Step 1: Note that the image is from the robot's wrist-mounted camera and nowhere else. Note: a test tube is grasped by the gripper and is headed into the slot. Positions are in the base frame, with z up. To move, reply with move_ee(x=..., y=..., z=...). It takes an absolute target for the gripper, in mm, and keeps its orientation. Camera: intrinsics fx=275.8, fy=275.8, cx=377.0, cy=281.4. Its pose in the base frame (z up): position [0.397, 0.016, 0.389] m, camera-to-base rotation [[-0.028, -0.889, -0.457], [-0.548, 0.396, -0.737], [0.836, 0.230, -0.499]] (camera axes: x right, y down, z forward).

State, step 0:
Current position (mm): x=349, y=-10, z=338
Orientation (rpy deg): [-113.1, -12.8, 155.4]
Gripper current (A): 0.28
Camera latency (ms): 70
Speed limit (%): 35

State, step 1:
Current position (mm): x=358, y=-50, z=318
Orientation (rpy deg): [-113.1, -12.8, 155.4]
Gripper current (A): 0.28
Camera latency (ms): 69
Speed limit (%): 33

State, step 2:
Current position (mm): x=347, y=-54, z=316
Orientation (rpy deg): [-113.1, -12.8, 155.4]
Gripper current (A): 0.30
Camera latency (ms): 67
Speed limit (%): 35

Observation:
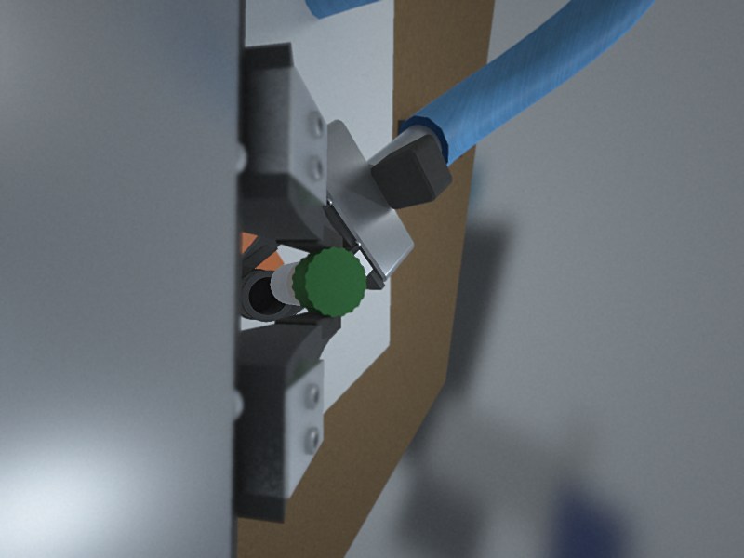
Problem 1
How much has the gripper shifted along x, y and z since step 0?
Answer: x=-2, y=-44, z=-22
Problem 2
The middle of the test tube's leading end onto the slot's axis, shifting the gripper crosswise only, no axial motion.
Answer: move_ee(x=342, y=-49, z=316)
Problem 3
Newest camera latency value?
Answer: 67 ms
